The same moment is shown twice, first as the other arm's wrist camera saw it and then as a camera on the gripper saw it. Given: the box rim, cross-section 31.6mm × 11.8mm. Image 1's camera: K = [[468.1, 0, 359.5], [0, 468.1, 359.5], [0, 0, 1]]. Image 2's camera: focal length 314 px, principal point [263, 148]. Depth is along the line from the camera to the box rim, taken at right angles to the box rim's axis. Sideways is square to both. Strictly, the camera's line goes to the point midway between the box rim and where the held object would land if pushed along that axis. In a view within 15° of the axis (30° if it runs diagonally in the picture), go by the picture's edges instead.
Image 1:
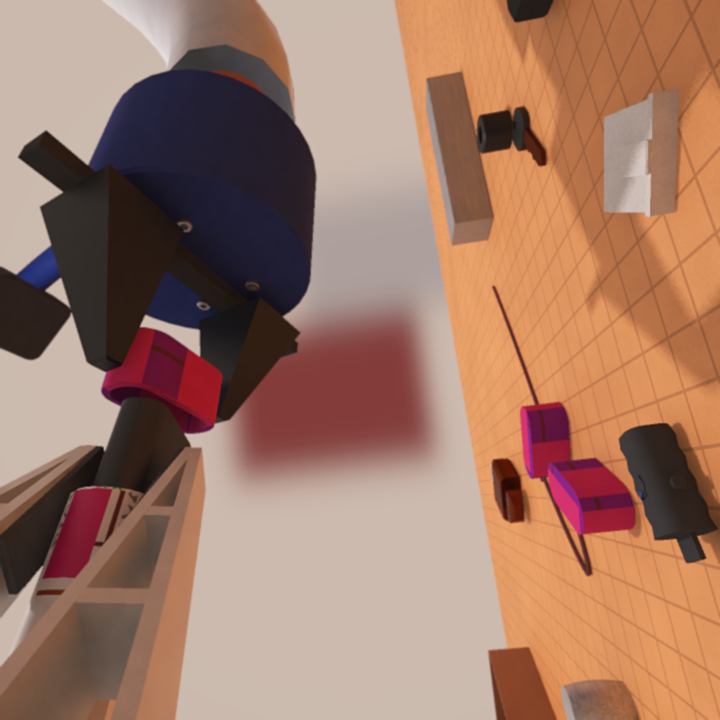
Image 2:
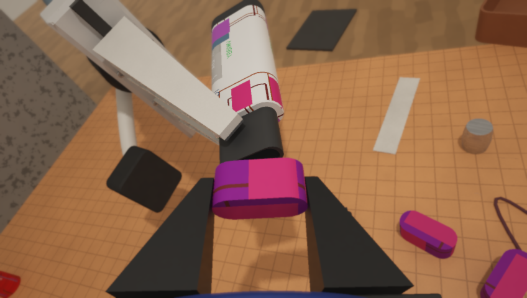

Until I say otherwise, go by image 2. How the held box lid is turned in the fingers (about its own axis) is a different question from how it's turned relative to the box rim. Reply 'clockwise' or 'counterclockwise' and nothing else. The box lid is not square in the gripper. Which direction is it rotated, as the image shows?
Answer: counterclockwise
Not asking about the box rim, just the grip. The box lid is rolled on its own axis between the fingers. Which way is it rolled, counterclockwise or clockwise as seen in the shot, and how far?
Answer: Counterclockwise, 5°
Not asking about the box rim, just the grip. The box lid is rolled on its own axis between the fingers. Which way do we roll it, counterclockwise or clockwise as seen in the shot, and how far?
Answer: Clockwise, 5°
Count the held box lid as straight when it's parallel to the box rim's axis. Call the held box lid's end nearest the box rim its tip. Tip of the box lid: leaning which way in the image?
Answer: Right
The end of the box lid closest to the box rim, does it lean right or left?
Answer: It leans right.
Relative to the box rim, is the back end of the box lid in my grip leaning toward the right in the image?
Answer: No
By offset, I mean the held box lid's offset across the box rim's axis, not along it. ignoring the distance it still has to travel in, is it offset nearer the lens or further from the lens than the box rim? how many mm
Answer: nearer the lens, 4.9 mm
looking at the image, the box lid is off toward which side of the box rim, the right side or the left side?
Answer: the right side
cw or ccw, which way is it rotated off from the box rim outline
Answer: cw
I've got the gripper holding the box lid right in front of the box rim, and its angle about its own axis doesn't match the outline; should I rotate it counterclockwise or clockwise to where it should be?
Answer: Rotate it 24° counterclockwise.
